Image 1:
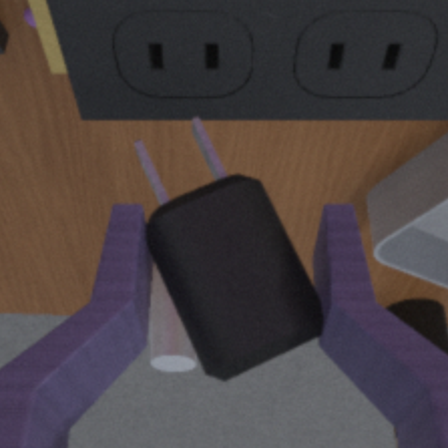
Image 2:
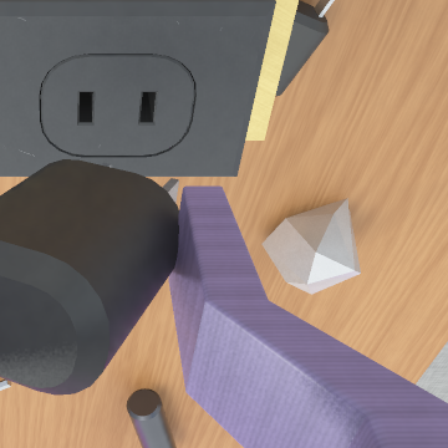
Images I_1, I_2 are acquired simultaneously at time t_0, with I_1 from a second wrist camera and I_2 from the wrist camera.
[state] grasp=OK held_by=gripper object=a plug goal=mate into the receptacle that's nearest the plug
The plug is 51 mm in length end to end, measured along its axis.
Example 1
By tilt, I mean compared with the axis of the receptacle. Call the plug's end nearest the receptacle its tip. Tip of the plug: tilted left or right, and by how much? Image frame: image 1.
Left by 28°
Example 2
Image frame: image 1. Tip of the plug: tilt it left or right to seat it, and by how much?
Right by 28°
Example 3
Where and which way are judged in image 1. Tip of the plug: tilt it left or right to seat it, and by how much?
Right by 28°
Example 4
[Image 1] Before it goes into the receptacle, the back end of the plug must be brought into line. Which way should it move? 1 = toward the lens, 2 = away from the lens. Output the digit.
1
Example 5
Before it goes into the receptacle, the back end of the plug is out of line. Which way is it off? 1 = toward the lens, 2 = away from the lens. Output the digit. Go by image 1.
2
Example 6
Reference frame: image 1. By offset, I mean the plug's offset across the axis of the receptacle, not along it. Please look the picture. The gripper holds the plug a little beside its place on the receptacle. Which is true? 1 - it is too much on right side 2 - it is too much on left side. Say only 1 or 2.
2
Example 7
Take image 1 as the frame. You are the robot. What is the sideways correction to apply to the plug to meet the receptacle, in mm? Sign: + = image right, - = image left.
+3 mm
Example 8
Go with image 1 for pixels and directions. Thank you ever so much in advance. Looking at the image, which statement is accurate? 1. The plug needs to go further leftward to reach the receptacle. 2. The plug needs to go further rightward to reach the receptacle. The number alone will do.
2
